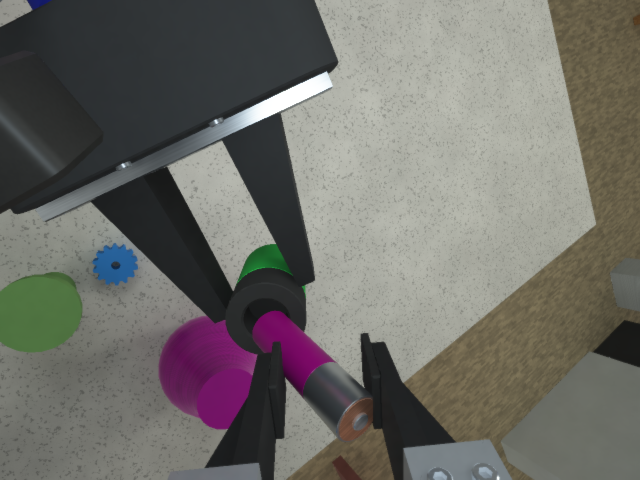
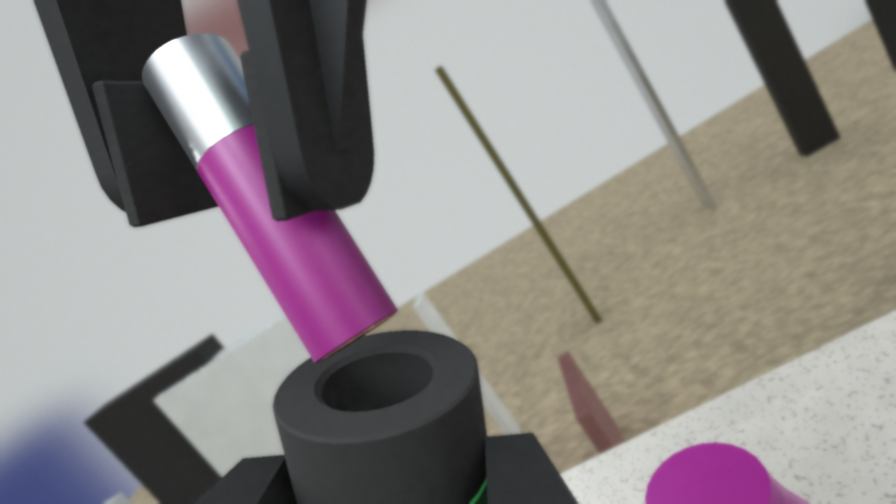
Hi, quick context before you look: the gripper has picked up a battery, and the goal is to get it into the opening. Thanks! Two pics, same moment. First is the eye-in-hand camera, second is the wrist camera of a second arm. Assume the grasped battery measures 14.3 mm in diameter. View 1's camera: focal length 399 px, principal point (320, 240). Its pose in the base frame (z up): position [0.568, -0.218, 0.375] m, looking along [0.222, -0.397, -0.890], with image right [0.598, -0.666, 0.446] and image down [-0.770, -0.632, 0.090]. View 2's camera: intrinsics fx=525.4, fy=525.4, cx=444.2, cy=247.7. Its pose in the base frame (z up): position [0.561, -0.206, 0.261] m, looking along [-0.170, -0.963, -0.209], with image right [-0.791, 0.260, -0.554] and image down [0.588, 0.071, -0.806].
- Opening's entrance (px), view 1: (265, 320)
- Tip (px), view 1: (269, 328)
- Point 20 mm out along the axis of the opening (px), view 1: (260, 349)
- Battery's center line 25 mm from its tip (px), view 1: (307, 367)
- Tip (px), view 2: (358, 338)
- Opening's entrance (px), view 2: (376, 374)
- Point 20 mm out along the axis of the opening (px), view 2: (351, 247)
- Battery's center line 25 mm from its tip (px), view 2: (271, 197)
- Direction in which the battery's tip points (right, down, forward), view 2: [0.54, 0.84, -0.08]
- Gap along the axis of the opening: 5.9 mm
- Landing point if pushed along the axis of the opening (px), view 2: (365, 373)
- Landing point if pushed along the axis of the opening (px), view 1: (271, 320)
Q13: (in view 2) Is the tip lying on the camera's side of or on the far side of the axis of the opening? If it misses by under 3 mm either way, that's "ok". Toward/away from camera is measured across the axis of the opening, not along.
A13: ok
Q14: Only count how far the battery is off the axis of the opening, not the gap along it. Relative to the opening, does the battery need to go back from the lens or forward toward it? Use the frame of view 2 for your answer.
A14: Forward toward the lens, 1.1 mm.
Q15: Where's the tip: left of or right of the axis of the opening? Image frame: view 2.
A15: Left
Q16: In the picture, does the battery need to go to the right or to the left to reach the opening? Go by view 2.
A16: It needs to go to the right.
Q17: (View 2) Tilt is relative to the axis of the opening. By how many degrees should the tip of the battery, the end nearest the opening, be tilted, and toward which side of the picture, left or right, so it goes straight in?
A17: 20° to the left
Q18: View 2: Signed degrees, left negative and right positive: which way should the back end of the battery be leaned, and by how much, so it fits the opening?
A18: +20°
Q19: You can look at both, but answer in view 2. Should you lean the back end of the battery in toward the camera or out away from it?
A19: toward
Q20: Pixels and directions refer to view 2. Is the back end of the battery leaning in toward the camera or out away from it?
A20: away
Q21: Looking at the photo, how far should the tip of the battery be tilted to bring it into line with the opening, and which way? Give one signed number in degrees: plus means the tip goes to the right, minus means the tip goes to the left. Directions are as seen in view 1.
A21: 32°
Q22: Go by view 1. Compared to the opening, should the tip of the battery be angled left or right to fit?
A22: Right.
